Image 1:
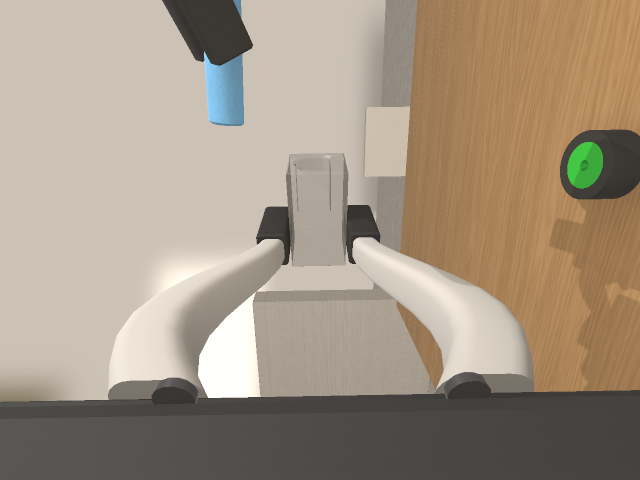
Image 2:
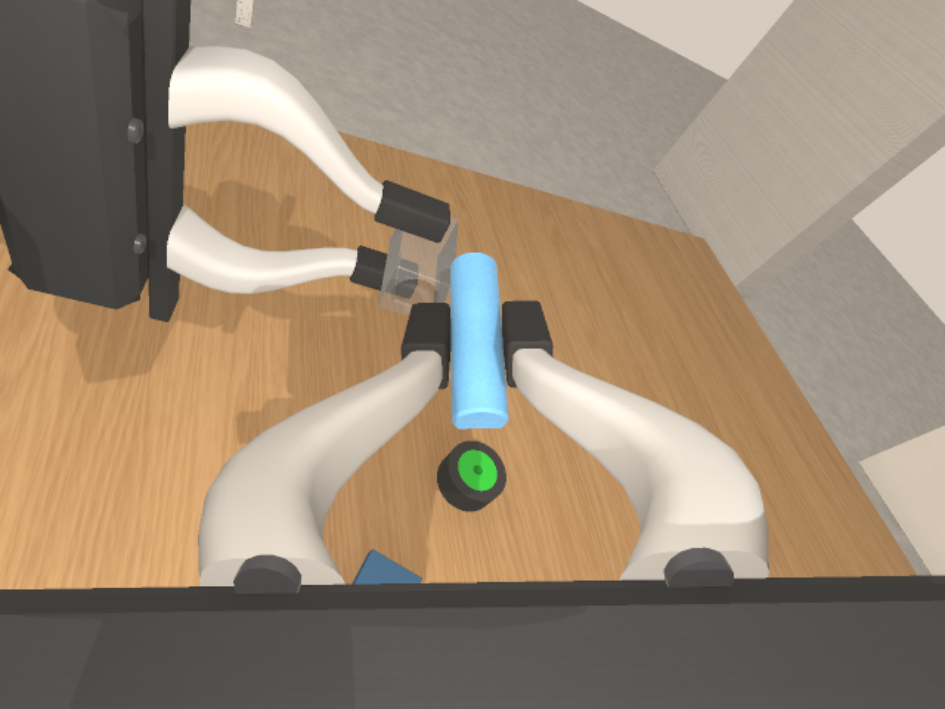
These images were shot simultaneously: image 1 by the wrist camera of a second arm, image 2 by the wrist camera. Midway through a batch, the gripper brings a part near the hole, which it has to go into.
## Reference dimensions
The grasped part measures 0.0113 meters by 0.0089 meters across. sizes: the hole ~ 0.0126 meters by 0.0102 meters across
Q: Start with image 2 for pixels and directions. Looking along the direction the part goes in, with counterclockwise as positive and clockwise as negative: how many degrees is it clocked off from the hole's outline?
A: 24°
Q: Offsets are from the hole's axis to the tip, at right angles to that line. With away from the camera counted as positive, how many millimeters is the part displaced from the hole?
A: -21.4 mm
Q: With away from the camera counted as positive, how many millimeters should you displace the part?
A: 21.4 mm
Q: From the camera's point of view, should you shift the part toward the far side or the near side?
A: The far side
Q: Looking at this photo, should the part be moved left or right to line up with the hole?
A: It should be moved left.
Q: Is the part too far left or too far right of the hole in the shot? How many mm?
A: Right, 14.5 mm
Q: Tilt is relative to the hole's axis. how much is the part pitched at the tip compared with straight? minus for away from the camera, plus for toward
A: +7°
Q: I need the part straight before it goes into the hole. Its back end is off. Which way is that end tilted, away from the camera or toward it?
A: Away from the camera.
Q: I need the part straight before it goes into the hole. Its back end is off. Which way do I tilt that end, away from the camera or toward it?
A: Toward the camera.
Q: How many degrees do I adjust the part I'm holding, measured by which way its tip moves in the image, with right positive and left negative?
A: 3°
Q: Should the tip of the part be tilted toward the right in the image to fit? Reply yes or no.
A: yes
